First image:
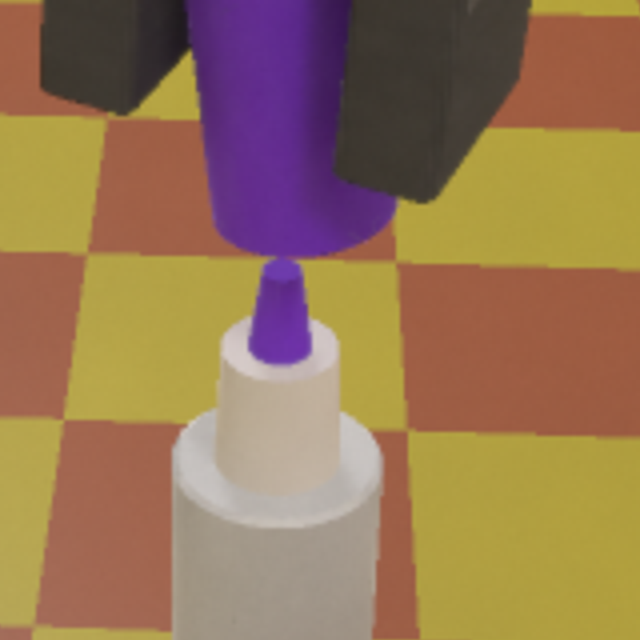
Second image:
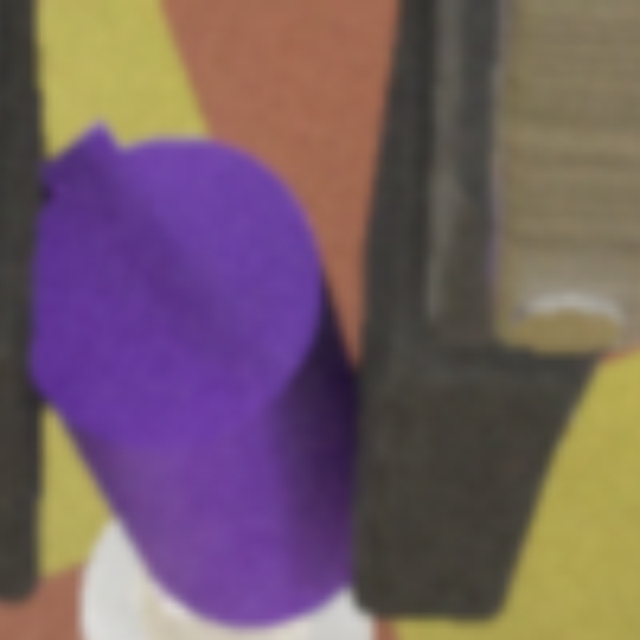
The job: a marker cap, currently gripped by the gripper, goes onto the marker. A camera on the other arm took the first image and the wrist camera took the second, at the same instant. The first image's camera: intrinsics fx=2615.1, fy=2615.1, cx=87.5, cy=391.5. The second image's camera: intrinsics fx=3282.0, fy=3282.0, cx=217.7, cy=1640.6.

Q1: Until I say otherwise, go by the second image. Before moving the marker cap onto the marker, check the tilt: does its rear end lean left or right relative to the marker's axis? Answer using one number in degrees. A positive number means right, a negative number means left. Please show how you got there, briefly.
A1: Leading end at (257, 499)
20 mm back along its center line: (198, 364)
If it were straight, that would be at (245, 363)
The difference has a component of 47.6 px left
At about 19.33 px/mm, that's 47.6 / 19.33 = 2.5 mm
Its rear end leans asin(2.5 / 20) = 7° that way, so its leading end points right
Answer: -7
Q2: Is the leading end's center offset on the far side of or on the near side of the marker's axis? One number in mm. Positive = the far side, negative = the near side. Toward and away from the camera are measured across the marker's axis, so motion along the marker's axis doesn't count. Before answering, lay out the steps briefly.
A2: The second image: leading end at (257, 499), marker at (212, 495)
The first image: leading end at (305, 211), marker at (282, 270)
Let g be the gap along the axis, d the offset away from the second image's camera, and s the offset to the right in the second image
s ≈ 2.7 mm
In the second image it looks -0.6 mm out along the axis: 0.34 g + 0.94 d - 0.02 s = -0.6
In the first image it looks 4.9 mm out along the axis: 0.83 g + 0.55 d - 0.13 s = 4.9
Solving: g = 8.8 mm, d = -3.8 mm
Answer: -3.8
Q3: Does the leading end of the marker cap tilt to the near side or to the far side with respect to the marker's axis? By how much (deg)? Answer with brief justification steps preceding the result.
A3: Leading end at (257, 499)
20 mm back along its center line: (198, 364)
If it were straight, that would be at (245, 363)
The difference has a component of 5.5 px to the far side
At about 19.23 px/mm, that's 5.5 / 19.23 = 0.3 mm
Its rear end leans asin(0.3 / 20) = 1° that way, so its leading end points to the near side
Answer: Near side, 1°
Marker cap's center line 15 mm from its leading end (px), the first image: (288, 50)
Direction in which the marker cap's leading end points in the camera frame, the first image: [0.13, 0.82, 0.56]
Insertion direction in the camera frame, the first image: [0.02, 0.80, 0.60]
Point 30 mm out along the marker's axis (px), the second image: (185, 289)
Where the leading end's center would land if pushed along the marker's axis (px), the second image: (262, 551)
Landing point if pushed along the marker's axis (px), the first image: (301, 298)
